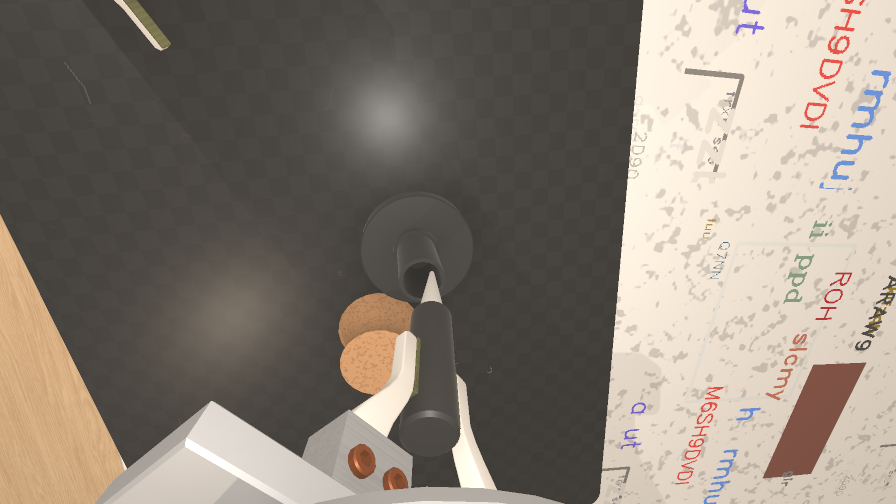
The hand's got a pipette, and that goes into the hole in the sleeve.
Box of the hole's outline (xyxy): [402, 262, 441, 297]

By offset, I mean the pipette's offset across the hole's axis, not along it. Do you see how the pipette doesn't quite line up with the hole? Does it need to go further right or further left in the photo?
It needs to go further left.

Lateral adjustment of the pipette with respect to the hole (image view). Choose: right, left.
Left

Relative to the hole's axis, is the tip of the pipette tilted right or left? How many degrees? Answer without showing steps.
Right, 7 degrees

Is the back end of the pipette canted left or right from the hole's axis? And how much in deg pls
Left, 7 degrees
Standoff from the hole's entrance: 1 mm
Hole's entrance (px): (422, 280)

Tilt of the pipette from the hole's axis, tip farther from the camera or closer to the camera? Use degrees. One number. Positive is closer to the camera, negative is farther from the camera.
+1

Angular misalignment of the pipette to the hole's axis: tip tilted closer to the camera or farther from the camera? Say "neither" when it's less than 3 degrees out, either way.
neither
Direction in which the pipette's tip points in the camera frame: [-0.03, -0.38, 0.92]
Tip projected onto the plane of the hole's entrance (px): (431, 271)
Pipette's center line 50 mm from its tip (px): (431, 334)
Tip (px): (431, 273)
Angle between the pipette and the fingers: 3 degrees

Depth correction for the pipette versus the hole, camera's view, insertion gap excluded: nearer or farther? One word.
farther
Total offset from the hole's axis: 6 mm
